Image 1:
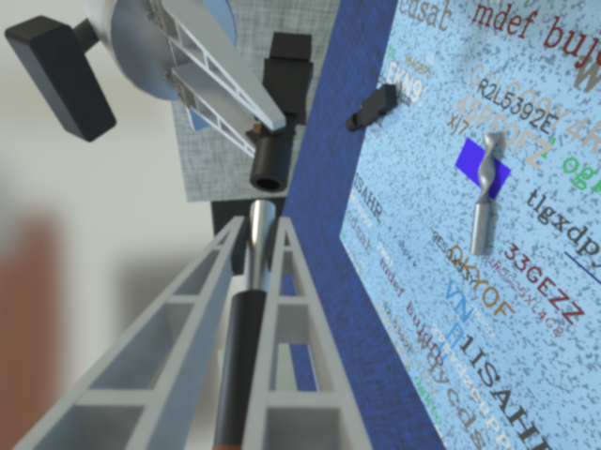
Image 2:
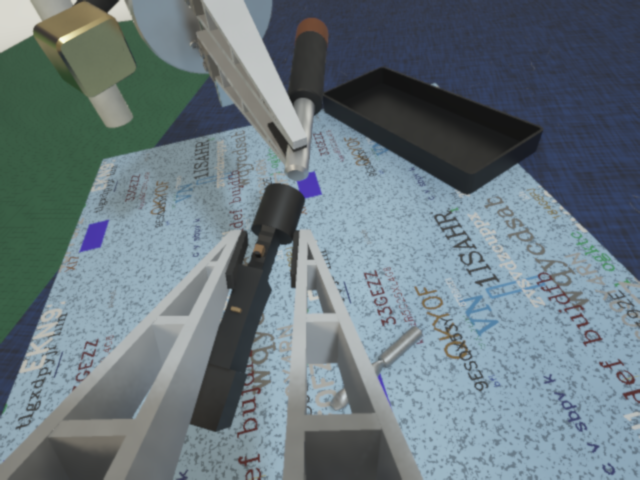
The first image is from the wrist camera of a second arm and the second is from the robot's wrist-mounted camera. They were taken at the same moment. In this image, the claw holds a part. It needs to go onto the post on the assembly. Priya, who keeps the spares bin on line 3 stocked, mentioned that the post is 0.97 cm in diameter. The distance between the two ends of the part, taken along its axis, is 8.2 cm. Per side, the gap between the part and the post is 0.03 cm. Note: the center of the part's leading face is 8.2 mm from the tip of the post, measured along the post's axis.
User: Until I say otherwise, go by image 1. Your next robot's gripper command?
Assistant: Tilt the part's rear end 5° left and 12° to the far side, pivoting on its leading end. Shift the part 1.2 mm left and 3.5 mm to the far side. Then slide it straight on.
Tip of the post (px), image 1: x=263, y=204
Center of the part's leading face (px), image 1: x=268, y=184
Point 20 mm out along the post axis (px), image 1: x=266, y=168
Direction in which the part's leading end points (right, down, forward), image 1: [-0.12, 0.92, -0.38]
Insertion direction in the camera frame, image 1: [-0.01, 0.83, -0.55]
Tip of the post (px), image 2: x=295, y=175
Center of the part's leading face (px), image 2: x=285, y=194
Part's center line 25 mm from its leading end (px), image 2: x=265, y=252
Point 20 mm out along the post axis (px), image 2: x=290, y=218
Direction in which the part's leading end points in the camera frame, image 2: [0.25, -0.89, 0.38]
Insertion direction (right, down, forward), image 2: [0.06, -0.87, 0.49]
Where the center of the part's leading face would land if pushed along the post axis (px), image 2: x=287, y=177
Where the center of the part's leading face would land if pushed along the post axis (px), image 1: x=266, y=199

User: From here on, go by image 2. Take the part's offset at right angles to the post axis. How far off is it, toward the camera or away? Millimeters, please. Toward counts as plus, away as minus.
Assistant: -2.0 mm
